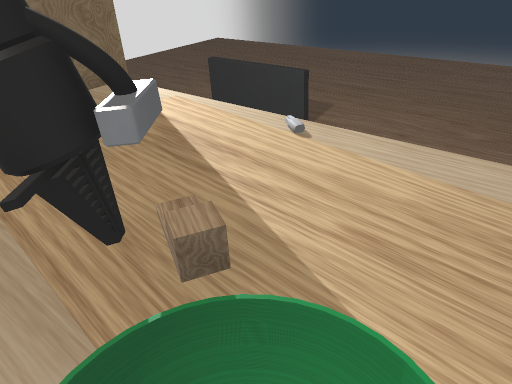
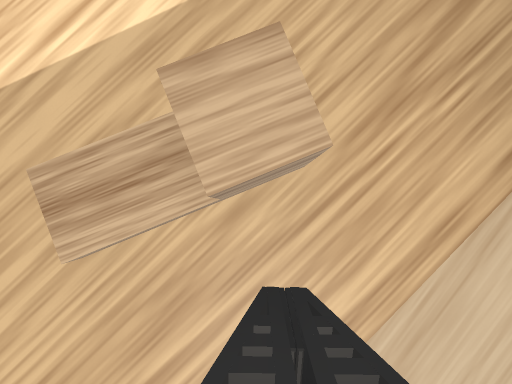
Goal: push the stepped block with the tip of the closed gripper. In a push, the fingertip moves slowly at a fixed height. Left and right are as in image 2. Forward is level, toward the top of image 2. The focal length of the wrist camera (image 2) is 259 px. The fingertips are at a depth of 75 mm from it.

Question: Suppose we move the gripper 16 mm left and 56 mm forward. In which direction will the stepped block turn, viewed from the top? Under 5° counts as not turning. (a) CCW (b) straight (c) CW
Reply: a

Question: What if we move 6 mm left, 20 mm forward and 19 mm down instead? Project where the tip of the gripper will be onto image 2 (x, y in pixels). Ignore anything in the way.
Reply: [260, 227]

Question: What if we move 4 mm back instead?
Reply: [283, 318]

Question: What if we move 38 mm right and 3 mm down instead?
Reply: [407, 299]
